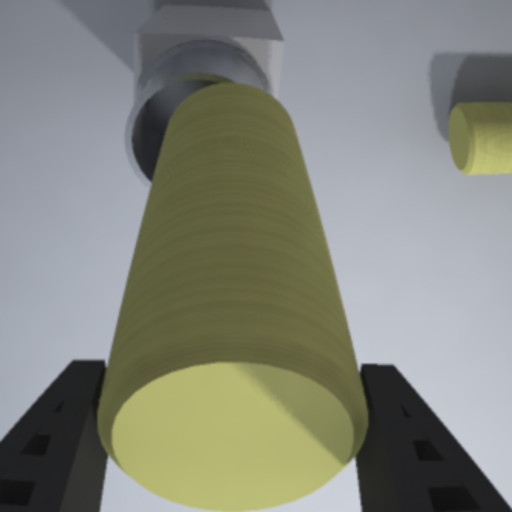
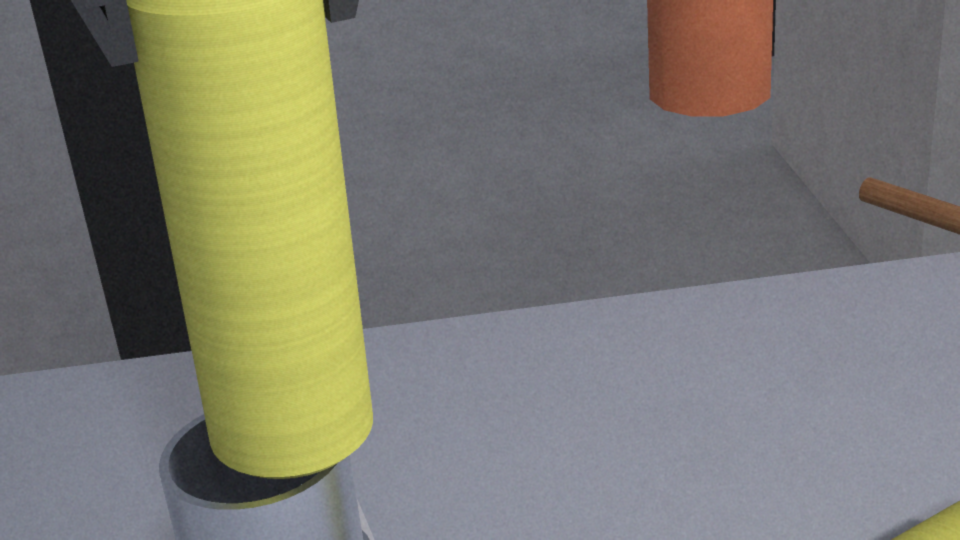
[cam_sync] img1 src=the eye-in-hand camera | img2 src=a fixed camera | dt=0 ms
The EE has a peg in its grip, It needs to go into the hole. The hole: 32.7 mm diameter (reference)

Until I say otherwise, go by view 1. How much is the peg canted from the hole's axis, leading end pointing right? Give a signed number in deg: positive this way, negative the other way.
-1

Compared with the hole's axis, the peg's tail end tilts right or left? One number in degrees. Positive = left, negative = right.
-1

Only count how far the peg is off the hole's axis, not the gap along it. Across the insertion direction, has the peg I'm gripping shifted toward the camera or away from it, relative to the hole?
It has shifted toward the camera.

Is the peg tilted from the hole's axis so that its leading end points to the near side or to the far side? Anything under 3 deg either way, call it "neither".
neither

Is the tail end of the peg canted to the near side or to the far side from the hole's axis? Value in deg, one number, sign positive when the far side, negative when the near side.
1
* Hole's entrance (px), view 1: [197, 142]
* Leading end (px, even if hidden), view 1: [230, 141]
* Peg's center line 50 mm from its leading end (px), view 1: [231, 249]
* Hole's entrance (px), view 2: [253, 449]
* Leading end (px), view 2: [293, 434]
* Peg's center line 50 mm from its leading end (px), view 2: [256, 205]
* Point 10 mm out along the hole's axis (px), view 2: [244, 406]
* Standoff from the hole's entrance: 0.5 mm
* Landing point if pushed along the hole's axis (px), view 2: [293, 436]
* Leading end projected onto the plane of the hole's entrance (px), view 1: [230, 141]
